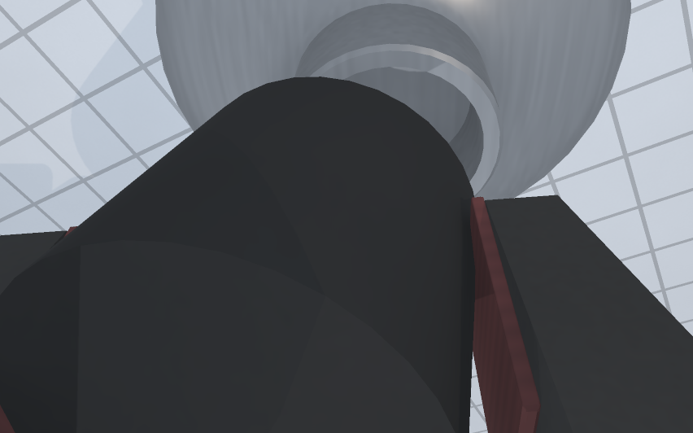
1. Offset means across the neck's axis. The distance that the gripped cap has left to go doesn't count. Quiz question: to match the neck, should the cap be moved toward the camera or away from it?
Away from it

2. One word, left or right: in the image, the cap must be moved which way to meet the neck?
right

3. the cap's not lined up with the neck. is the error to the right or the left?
to the left

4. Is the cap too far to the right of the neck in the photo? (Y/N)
N

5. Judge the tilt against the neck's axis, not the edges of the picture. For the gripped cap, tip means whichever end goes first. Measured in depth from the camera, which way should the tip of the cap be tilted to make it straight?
Toward the camera

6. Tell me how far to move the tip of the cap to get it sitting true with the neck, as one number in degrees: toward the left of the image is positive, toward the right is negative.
11°
